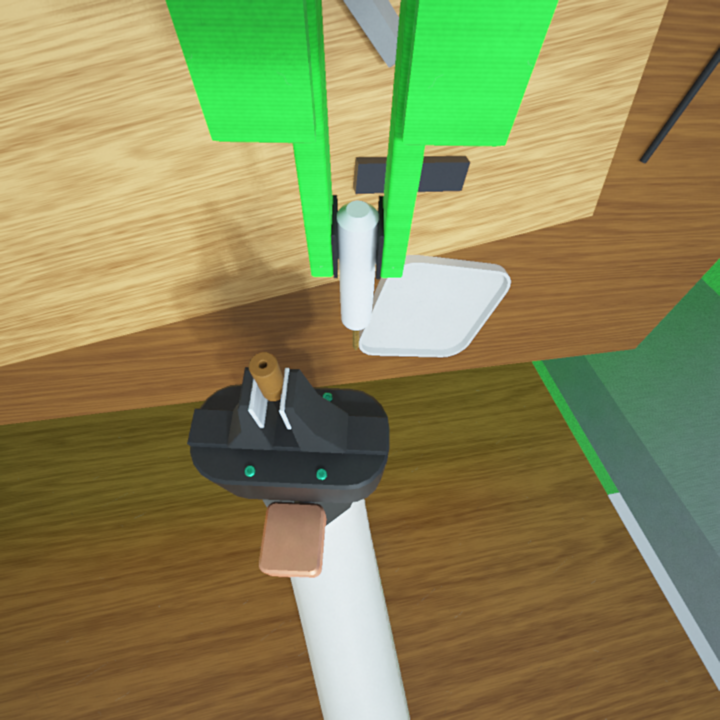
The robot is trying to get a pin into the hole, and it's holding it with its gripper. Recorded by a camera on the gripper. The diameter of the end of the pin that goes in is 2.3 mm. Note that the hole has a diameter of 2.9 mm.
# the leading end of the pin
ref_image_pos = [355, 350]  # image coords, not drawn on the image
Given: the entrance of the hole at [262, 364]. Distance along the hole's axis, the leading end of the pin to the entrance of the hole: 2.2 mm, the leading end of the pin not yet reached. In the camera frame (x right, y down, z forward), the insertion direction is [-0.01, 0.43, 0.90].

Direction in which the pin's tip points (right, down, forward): [-0.01, 0.43, 0.90]
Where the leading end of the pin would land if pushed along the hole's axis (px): [355, 352]
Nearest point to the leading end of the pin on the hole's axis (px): [261, 361]
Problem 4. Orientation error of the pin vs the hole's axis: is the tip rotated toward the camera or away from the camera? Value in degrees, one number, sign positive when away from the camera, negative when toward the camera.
0.0
